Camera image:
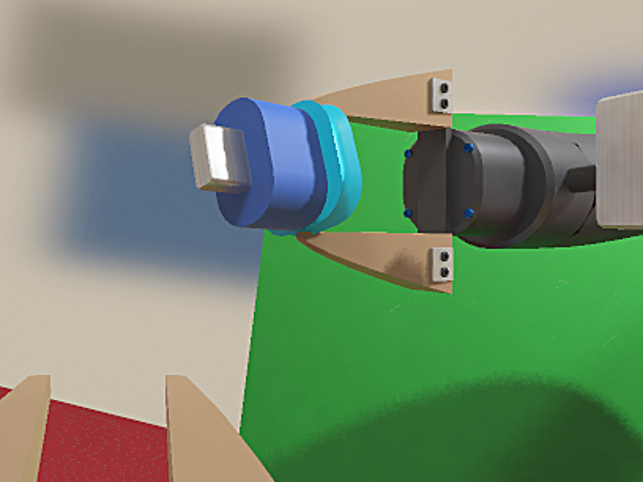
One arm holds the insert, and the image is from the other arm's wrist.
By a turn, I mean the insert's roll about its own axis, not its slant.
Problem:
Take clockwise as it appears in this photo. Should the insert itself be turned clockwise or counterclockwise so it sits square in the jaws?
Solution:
clockwise
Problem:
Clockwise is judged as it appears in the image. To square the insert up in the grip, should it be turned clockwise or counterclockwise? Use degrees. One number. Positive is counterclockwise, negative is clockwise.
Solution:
-18
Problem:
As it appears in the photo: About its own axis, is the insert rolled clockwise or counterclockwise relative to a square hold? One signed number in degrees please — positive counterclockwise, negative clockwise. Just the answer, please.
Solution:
18
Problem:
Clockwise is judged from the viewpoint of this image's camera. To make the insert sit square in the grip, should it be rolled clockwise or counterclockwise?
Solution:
clockwise
